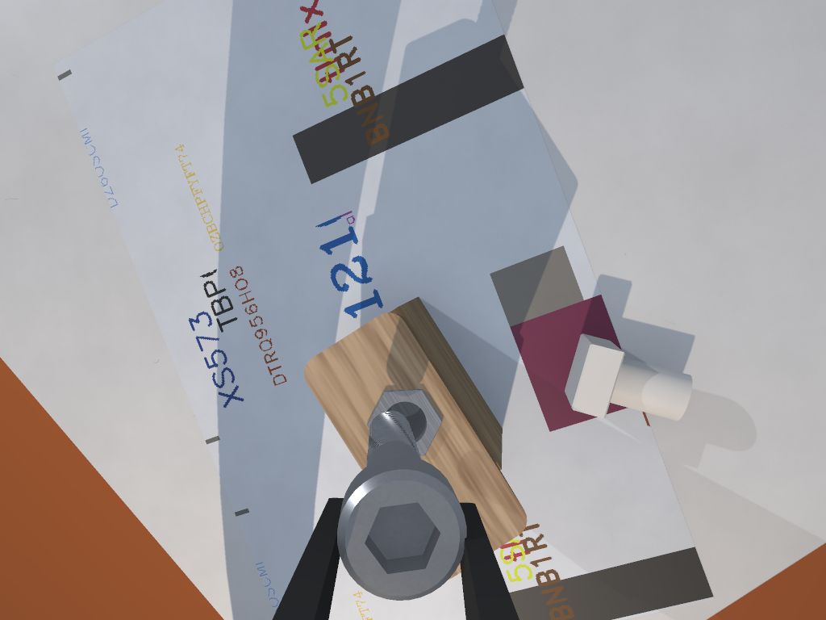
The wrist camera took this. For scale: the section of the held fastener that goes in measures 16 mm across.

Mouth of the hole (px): (404, 423)
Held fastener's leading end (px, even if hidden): (390, 431)
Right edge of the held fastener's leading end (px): (409, 431)
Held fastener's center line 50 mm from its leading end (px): (394, 467)
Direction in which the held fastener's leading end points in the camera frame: [-0.06, 0.02, 1.00]
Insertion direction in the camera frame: [0.00, 0.01, 1.00]
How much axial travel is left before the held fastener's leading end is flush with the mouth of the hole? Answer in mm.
Unclear from nearly end-on: probably 0 to 17 mm. A side view would help.
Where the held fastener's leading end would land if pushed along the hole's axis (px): (391, 424)
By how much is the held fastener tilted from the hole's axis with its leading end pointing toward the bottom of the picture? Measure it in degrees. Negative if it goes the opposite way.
1
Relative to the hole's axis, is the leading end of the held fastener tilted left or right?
Left
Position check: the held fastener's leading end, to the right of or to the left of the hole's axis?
Left
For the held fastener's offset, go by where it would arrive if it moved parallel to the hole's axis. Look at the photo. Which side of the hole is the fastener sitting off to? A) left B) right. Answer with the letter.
A
